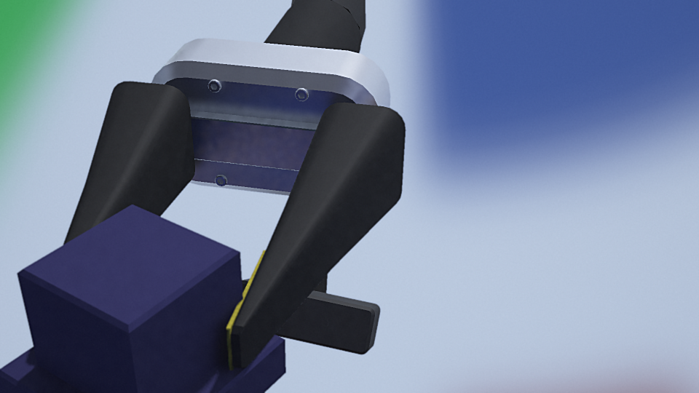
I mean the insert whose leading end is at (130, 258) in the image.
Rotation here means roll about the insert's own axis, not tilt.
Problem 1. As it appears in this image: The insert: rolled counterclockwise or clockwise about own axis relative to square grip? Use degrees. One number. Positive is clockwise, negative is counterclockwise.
23
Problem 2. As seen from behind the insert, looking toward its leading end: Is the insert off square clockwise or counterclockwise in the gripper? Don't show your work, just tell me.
Counterclockwise
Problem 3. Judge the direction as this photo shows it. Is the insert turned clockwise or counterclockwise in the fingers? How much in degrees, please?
Clockwise, 23°
